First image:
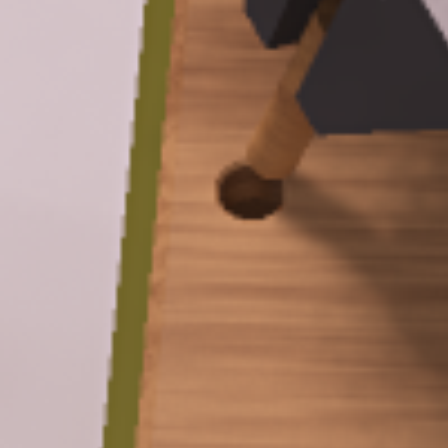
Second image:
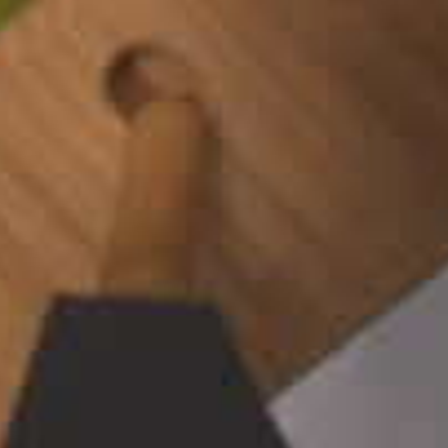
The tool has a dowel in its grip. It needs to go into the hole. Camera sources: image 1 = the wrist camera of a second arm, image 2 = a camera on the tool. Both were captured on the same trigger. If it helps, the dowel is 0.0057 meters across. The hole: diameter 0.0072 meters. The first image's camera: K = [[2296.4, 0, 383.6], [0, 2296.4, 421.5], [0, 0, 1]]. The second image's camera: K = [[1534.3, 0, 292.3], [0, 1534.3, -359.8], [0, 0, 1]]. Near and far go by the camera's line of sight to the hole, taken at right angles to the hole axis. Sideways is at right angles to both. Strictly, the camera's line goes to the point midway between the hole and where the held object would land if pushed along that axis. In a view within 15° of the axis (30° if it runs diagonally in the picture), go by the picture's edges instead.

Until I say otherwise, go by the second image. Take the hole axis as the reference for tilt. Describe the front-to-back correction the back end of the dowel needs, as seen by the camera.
Leaning toward the camera
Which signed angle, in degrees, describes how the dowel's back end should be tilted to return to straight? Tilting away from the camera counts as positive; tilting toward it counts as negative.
-9.8°
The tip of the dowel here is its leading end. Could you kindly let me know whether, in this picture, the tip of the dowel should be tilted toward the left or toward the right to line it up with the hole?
The tip should be tilted toward the right.
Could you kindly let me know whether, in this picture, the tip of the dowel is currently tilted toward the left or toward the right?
The tip is tilted toward the left.
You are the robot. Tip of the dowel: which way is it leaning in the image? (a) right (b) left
b
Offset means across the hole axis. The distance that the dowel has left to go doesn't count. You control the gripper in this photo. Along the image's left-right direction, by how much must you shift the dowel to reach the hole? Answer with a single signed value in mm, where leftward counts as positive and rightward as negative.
+3 mm
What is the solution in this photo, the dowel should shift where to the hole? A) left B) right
A
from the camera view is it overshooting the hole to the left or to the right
to the right
